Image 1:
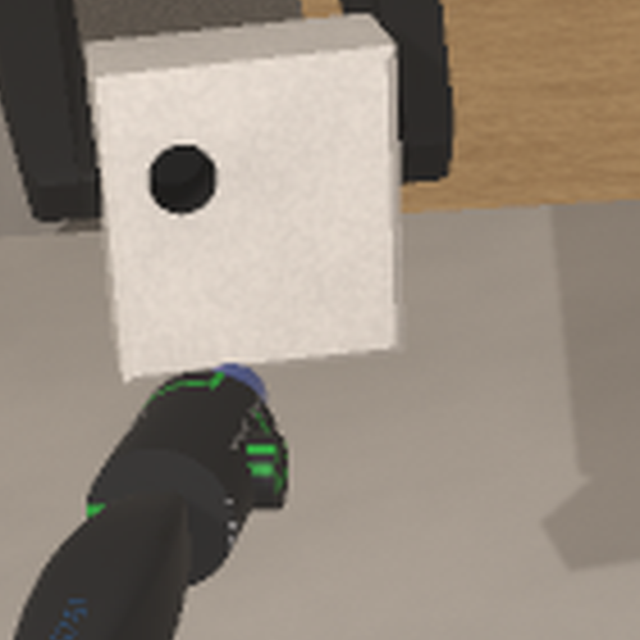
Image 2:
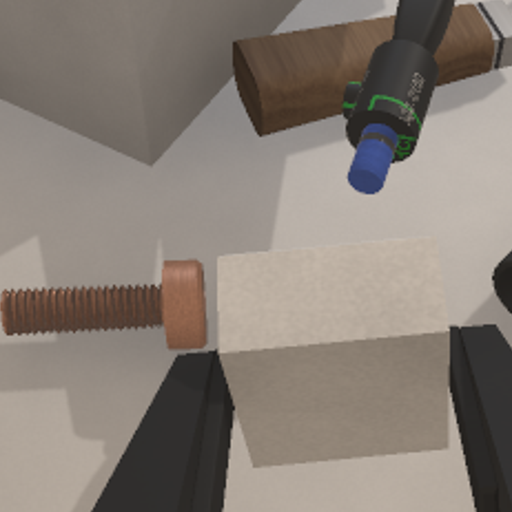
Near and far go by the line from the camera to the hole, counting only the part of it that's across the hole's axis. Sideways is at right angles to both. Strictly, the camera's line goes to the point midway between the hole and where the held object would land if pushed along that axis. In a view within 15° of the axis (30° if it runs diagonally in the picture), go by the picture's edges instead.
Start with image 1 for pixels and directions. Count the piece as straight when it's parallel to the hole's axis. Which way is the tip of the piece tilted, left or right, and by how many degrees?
Right, 19 degrees
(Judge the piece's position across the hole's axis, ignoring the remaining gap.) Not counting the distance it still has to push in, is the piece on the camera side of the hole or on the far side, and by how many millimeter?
On the far side, 11.0 mm.
